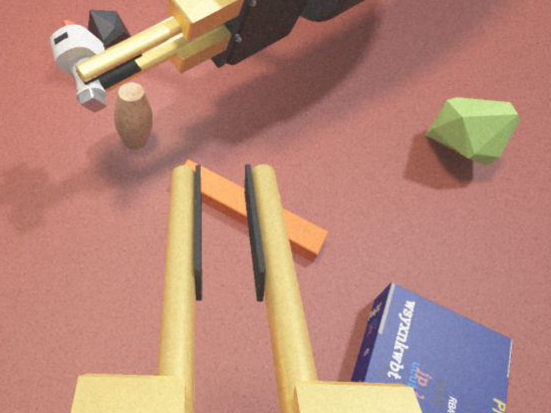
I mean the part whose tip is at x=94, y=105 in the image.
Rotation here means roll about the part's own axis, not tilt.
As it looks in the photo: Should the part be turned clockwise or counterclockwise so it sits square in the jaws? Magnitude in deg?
29 degrees clockwise
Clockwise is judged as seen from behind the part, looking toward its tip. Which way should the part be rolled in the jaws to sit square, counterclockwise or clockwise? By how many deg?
29 degrees counterclockwise
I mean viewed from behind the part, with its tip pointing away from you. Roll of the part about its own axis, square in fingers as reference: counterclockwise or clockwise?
clockwise
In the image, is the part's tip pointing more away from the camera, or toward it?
toward
